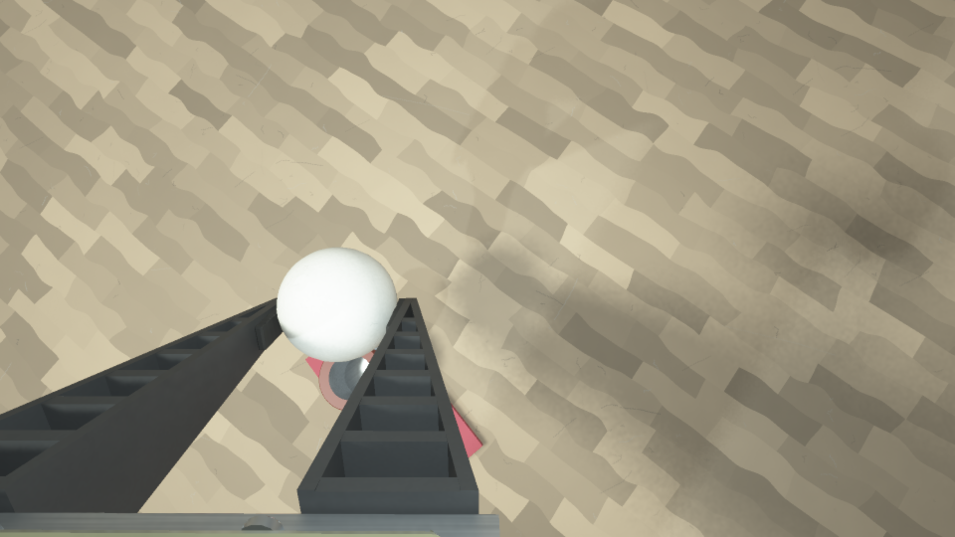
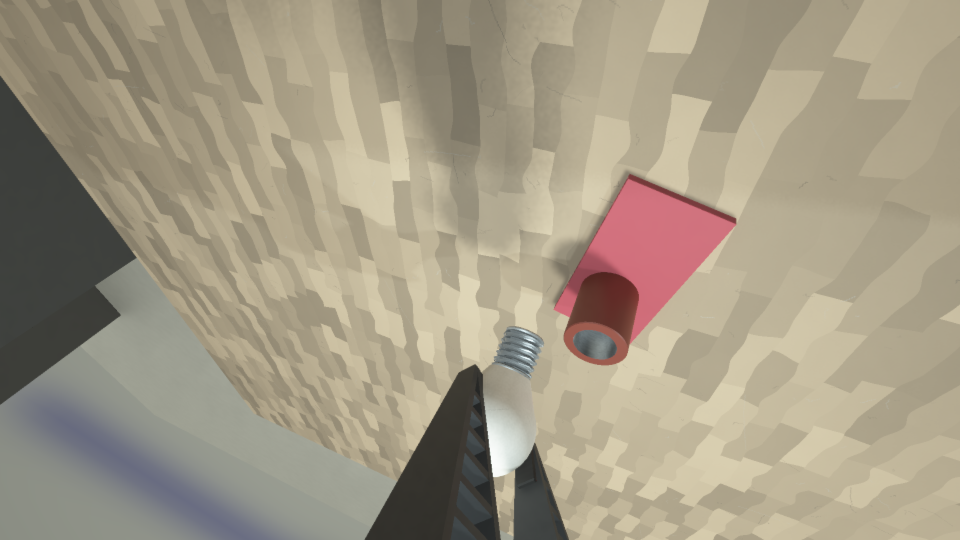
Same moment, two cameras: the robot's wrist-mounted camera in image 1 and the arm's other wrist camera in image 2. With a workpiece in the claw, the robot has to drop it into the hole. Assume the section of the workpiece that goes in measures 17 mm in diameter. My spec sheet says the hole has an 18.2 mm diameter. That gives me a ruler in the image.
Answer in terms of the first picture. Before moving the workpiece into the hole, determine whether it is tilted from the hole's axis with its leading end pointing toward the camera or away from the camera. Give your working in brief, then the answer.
Leading end at [399, 335]
50 mm back along its center line: [312, 289]
If it were straight, that would be at [351, 331]
The difference has a component of 42.8 px away from the camera
At about 3.6 px/mm, that's 42.8 / 3.6 = 11.9 mm
Its tail end leans asin(11.9 / 50) = 14° that way, so its leading end points toward the camera
So: toward
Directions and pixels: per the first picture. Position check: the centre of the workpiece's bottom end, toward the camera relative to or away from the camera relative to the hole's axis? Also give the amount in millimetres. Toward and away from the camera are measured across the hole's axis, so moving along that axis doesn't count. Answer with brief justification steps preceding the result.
The first picture: leading end at [399, 335], hole at [350, 377]
The second picture: leading end at [525, 334], hole at [594, 345]
Let g be the gap along the axis, d the offset away from the first picture's camera, and s the offset downward in the first picture
s ≈ -14.3 mm
In the first picture it looks -19.5 mm out along the axis: 0.36 g + 0.93 d + 0.1 s = -19.5
In the second picture it looks 4.4 mm out along the axis: 0.78 g + 0.47 d - 0.41 s = 4.4
Solving: g = 12.8 mm, d = -24.4 mm
So: toward, 24.4 mm
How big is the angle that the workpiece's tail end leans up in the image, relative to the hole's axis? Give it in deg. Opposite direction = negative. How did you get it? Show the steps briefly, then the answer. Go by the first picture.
Leading end at [399, 335]
50 mm back along its center line: [312, 289]
If it were straight, that would be at [351, 331]
The difference has a component of 46.5 px up in the image
At about 3.68 px/mm, that's 46.5 / 3.68 = 12.6 mm
Its tail end leans asin(12.6 / 50) = 15° that way, so its leading end points down in the image
So: 15
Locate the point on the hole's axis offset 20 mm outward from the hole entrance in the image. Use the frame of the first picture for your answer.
[330, 380]
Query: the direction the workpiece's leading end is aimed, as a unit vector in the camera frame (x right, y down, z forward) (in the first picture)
[0.33, 0.39, 0.86]
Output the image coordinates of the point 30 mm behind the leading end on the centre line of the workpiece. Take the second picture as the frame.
[497, 405]
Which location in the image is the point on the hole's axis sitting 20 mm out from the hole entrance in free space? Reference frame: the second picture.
[583, 383]
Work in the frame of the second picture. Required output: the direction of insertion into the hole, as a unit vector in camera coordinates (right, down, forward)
[0.39, -0.63, 0.67]
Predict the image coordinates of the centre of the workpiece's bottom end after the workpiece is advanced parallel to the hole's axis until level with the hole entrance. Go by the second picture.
[535, 312]
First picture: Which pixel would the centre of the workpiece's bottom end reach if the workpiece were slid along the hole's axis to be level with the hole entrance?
[407, 336]
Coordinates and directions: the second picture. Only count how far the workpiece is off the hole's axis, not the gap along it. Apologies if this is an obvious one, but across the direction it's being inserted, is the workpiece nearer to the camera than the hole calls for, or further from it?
nearer
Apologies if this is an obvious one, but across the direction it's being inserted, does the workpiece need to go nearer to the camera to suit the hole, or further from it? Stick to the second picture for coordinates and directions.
further
